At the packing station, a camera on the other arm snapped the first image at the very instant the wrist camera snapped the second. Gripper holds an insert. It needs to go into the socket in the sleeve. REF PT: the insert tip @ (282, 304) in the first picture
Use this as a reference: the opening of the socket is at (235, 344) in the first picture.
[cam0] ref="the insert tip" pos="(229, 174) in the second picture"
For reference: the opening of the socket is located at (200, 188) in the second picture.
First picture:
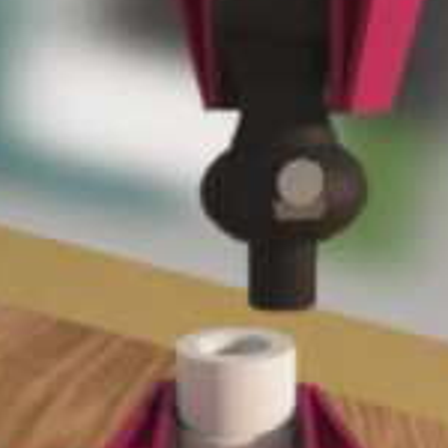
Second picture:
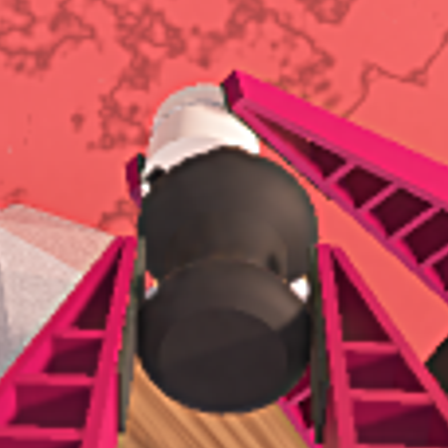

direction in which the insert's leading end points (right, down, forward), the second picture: [0.09, -0.50, 0.86]
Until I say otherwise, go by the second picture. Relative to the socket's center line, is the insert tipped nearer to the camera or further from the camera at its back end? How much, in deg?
0.0°
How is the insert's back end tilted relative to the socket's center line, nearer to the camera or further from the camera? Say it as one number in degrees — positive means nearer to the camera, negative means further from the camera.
0.0
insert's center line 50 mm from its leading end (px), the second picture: (222, 350)
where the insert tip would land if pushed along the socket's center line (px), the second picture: (230, 155)
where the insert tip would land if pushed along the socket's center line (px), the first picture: (281, 341)
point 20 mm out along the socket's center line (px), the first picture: (233, 233)
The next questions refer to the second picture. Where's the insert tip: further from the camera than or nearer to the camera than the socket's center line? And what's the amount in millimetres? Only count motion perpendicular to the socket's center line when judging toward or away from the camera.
nearer, 7 mm
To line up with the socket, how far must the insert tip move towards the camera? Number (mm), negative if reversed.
-7
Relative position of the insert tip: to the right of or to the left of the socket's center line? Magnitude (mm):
right, 5 mm
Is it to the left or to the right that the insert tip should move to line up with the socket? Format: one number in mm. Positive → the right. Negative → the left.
-5
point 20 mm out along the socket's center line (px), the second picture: (195, 246)
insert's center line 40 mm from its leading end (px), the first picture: (283, 67)
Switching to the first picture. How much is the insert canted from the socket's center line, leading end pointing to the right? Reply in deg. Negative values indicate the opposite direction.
0.0
